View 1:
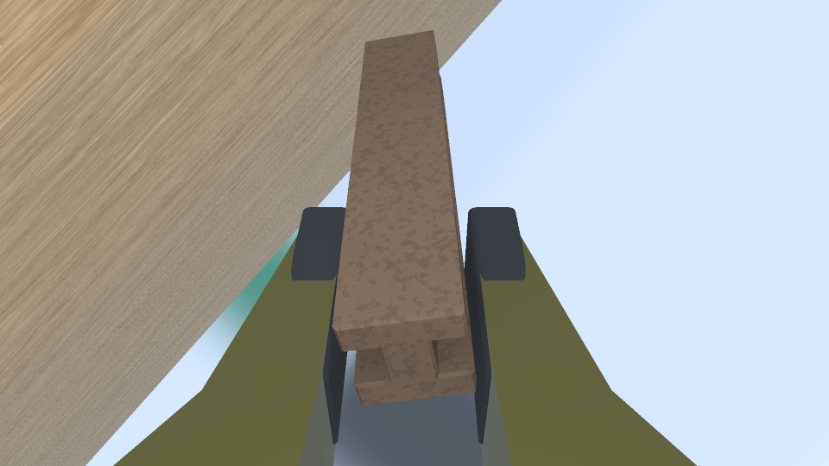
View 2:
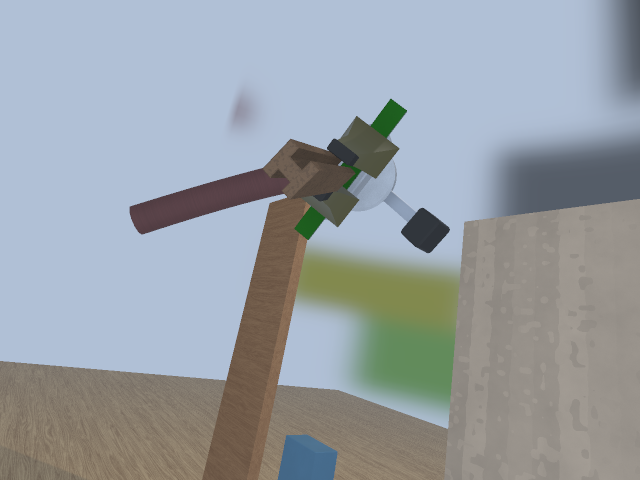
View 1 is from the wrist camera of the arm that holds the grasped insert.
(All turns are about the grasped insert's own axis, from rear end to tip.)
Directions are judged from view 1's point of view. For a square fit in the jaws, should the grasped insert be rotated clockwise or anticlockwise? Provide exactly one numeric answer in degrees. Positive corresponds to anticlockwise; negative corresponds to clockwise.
-9.7
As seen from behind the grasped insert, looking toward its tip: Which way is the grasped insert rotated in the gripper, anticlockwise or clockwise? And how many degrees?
9.7° anticlockwise
